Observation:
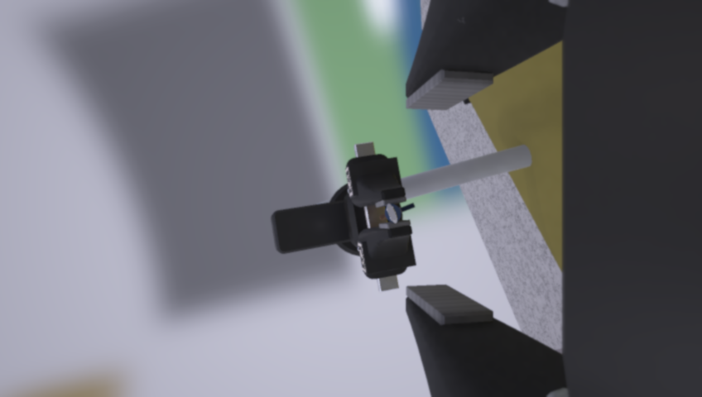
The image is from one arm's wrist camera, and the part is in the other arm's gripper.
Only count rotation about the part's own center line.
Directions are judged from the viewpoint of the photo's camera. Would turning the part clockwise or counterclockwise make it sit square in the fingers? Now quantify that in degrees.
clockwise, 12°

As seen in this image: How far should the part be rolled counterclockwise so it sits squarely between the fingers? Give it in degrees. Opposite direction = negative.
-12
